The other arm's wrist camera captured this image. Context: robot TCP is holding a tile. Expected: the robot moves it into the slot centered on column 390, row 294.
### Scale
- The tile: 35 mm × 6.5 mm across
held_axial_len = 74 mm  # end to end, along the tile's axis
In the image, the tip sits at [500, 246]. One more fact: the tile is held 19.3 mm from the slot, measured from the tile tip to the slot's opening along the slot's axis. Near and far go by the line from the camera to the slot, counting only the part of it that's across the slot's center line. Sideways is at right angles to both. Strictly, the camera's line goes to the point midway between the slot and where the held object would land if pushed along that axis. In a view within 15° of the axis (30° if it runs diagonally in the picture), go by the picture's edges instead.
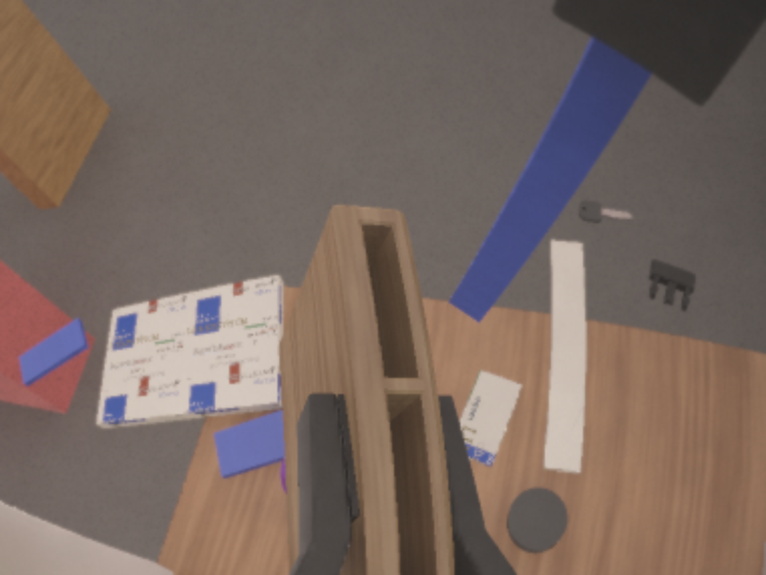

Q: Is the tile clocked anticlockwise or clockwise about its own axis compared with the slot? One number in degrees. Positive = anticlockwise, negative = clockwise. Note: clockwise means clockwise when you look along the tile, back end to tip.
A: -37.5
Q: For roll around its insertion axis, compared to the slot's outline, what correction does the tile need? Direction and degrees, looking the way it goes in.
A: Counterclockwise 37.5°
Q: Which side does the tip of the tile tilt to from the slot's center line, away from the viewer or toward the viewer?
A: Away
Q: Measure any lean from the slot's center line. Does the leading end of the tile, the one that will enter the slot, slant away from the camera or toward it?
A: away
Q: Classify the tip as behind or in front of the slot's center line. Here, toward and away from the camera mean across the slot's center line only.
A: Behind
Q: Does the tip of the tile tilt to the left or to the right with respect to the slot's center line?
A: Right
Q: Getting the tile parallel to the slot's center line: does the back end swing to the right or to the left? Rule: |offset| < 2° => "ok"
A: Right
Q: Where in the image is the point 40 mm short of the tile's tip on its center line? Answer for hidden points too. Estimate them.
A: [589, 97]
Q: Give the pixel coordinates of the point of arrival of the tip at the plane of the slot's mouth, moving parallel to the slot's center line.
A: [459, 294]
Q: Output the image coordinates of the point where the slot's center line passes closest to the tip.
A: [424, 243]
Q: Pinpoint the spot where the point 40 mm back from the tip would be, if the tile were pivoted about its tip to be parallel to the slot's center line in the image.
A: [616, 101]
